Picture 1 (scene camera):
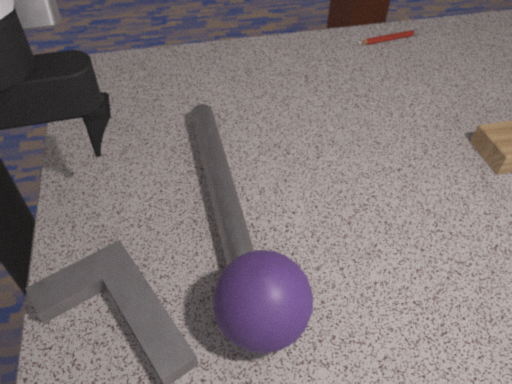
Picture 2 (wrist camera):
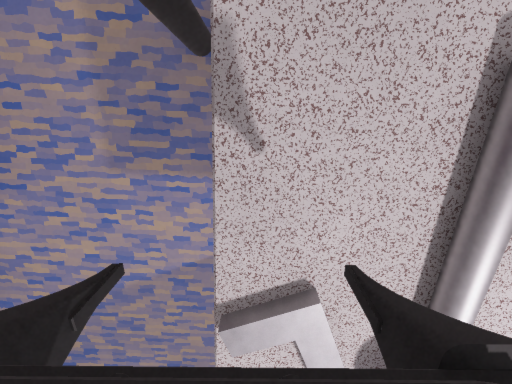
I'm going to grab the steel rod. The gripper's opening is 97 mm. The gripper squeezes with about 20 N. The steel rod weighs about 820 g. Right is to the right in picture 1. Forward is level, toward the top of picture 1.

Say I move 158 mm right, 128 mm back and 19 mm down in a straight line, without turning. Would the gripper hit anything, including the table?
Yes.
